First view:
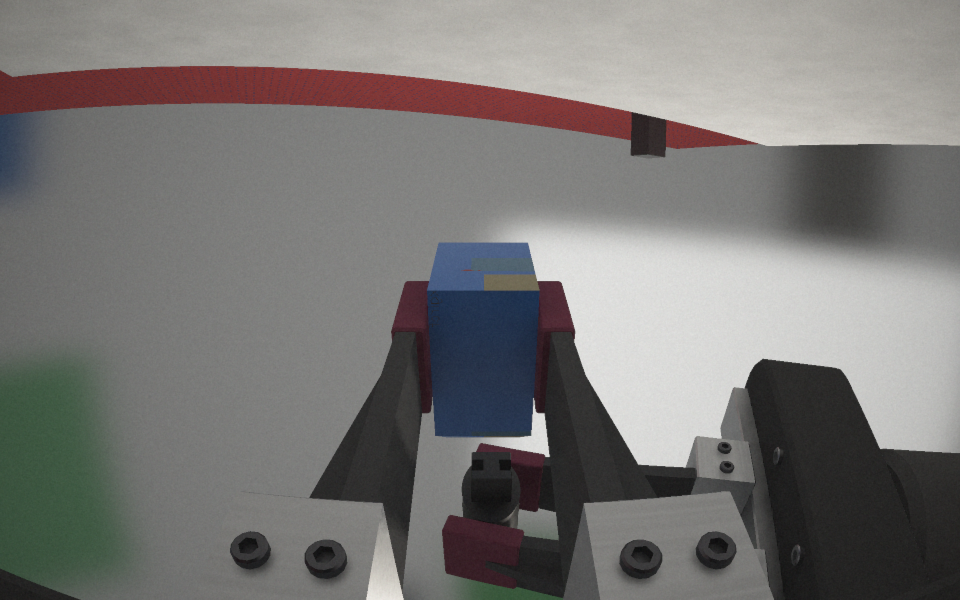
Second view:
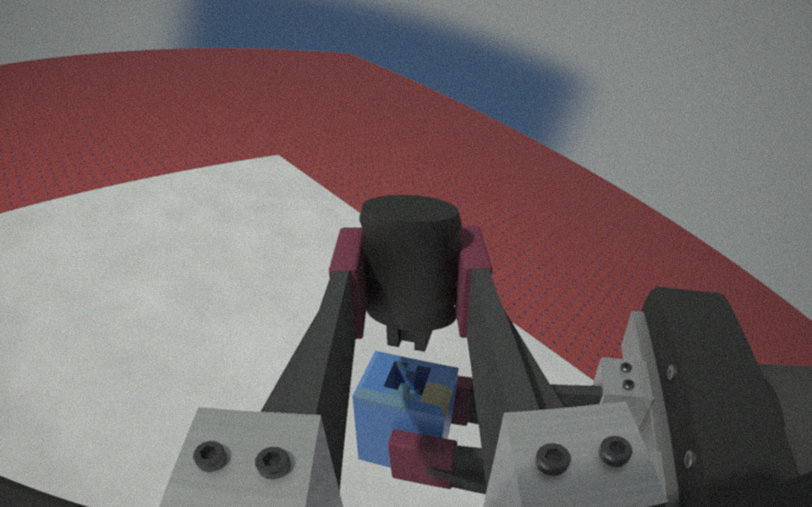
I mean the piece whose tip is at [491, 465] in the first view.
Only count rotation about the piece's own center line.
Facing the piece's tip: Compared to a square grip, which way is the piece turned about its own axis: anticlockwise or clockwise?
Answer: anticlockwise
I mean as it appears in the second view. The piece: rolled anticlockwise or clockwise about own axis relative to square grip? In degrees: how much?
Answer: clockwise, 15 degrees
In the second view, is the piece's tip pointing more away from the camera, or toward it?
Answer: away
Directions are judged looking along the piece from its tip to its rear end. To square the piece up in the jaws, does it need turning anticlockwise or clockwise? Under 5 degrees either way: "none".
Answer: clockwise
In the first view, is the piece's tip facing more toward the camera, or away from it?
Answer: toward
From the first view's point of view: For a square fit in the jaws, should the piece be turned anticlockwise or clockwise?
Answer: clockwise
